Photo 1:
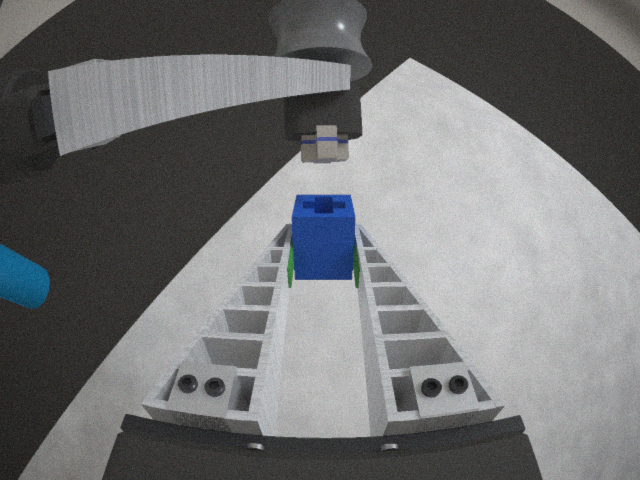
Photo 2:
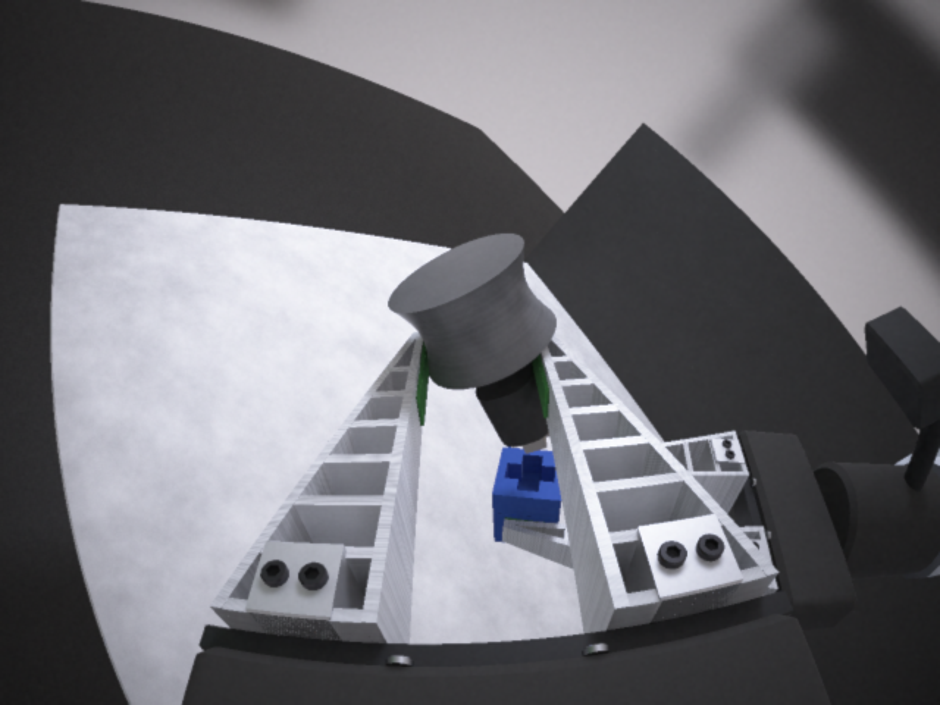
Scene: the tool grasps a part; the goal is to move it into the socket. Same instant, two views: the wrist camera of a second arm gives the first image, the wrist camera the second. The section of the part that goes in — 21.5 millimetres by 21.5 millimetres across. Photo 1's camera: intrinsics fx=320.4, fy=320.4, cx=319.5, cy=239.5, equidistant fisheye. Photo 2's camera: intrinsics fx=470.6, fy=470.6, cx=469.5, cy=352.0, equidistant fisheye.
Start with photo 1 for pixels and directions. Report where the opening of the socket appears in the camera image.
(323, 204)
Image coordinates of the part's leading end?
(324, 161)
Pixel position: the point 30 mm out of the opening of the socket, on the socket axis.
(323, 145)
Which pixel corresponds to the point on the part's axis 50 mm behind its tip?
(320, 63)
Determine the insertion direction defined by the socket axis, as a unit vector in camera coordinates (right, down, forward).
[0.00, 0.88, 0.48]
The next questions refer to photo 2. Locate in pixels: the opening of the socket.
(530, 472)
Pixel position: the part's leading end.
(535, 433)
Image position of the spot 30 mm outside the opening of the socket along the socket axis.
(531, 421)
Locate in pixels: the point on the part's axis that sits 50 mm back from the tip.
(487, 335)
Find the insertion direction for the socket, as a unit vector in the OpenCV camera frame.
[0.06, 0.85, 0.53]
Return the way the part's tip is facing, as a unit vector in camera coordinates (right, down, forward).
[0.42, 0.79, 0.46]
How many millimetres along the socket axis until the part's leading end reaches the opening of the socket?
23.0 mm
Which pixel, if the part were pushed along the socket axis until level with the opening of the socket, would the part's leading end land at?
(534, 471)
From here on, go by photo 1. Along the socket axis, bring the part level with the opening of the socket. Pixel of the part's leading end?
(324, 206)
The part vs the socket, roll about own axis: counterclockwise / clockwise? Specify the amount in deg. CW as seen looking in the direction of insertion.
Counterclockwise, 8 degrees
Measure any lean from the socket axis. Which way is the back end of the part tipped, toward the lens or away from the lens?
Away from the lens
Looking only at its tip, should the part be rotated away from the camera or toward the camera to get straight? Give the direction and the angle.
Away from the camera, 21°
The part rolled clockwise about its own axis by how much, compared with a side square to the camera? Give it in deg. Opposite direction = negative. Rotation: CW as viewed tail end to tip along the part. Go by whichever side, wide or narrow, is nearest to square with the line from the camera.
-8
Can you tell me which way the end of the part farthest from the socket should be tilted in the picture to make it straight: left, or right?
Right
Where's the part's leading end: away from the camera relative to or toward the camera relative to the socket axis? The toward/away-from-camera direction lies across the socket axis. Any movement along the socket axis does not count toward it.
Toward
